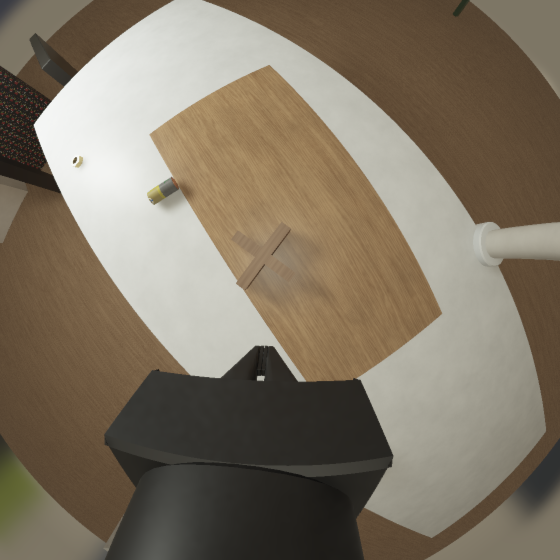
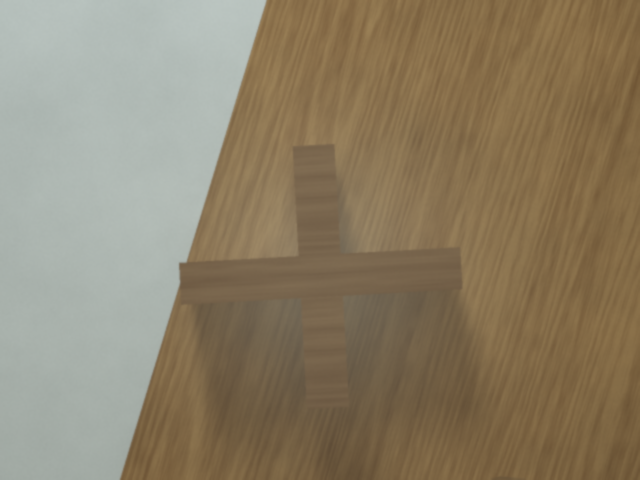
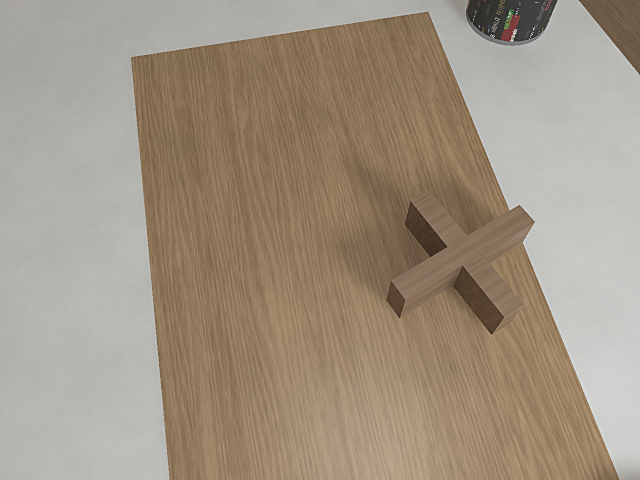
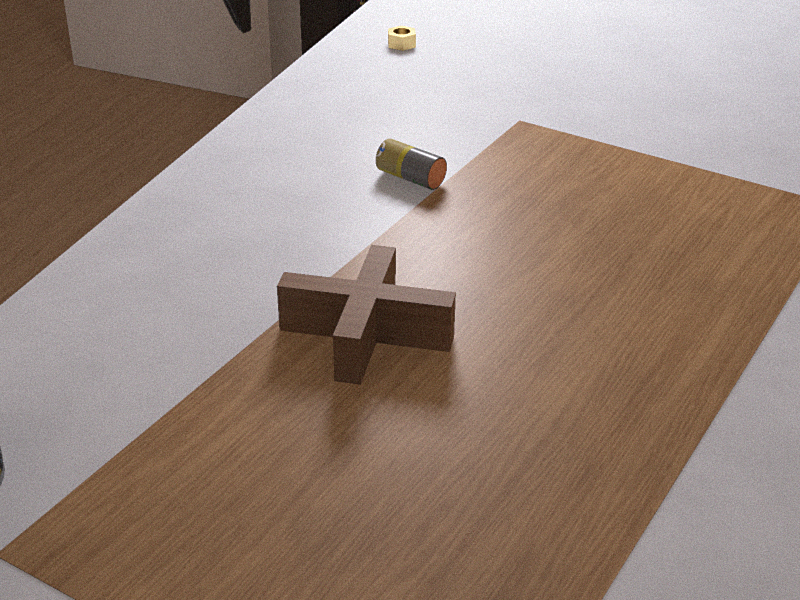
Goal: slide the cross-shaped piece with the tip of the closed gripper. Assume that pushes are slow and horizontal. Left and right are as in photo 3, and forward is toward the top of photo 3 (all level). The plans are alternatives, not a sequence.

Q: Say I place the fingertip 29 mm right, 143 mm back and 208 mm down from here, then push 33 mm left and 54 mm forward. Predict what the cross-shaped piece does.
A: It slides along with almost no turn.

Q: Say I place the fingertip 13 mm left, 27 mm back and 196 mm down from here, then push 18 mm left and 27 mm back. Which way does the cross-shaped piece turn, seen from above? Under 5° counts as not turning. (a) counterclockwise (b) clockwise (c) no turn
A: a

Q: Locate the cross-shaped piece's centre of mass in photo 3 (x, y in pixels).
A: (459, 261)

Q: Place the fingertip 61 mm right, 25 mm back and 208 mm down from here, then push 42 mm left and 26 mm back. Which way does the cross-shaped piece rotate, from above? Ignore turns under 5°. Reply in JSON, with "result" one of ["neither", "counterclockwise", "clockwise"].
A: {"result": "neither"}

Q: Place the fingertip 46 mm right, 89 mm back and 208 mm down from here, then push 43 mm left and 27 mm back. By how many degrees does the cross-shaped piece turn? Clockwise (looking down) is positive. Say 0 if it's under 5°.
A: 23

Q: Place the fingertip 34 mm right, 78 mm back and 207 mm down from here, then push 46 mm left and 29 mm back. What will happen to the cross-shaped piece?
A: It slides, and turns clockwise by about 30° (seen from above).

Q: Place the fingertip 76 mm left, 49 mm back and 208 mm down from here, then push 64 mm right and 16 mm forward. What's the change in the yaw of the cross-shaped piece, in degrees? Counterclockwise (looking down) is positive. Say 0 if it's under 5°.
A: -40

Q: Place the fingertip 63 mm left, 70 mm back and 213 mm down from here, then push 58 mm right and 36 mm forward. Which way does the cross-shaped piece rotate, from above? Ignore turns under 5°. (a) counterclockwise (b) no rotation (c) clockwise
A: c

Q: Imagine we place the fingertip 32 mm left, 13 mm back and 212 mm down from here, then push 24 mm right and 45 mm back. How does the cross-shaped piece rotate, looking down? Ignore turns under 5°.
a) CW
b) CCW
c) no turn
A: c
